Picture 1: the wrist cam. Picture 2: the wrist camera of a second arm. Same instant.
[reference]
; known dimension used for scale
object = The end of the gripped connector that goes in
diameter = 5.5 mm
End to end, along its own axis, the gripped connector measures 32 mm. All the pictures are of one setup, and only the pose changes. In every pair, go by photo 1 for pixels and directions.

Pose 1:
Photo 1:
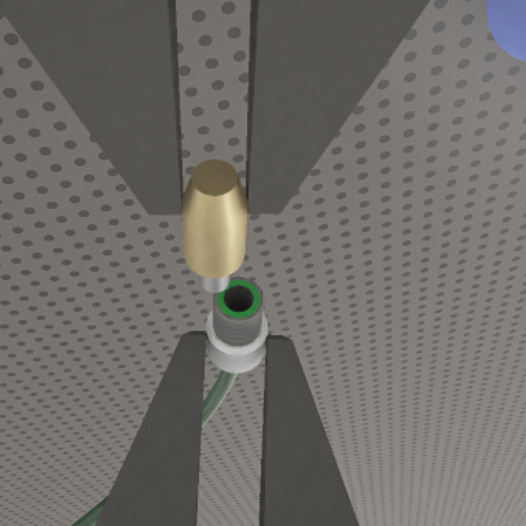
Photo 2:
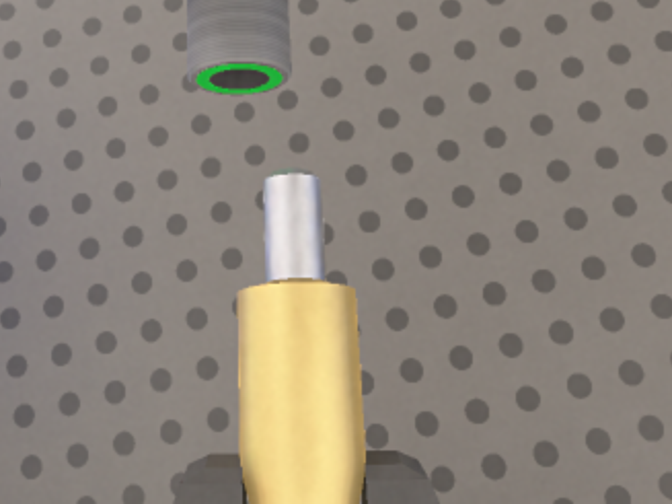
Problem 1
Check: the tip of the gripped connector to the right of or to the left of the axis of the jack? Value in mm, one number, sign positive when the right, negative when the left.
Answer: -5
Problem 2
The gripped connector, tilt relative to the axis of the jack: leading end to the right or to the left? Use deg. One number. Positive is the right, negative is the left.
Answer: 0
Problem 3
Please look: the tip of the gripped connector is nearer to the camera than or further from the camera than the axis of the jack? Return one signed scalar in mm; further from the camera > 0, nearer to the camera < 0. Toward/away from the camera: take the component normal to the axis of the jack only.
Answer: -2
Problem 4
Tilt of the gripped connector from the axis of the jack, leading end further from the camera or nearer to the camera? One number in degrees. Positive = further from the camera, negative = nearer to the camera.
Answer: 0
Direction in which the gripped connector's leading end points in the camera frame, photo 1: [0.00, 0.56, 0.83]

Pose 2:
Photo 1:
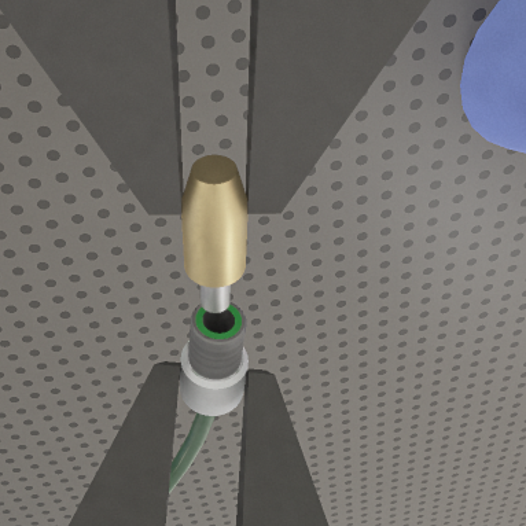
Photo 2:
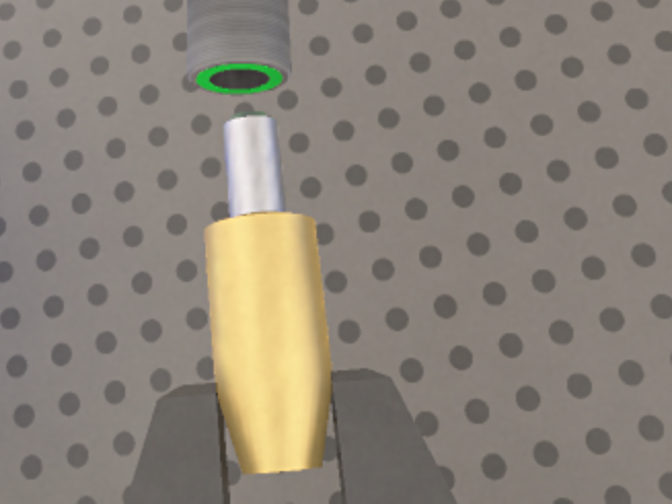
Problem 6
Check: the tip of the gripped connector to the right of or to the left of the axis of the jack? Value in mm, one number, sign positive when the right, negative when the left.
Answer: -1
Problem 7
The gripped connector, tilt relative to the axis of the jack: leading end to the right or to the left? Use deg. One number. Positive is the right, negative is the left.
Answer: 4
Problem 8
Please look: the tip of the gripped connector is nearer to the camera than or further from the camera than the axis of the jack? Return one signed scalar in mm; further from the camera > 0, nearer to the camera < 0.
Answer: 1
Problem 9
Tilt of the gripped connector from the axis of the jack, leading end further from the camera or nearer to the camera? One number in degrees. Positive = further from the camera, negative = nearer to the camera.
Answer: 0
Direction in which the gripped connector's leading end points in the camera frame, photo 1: [0.01, 0.71, 0.70]
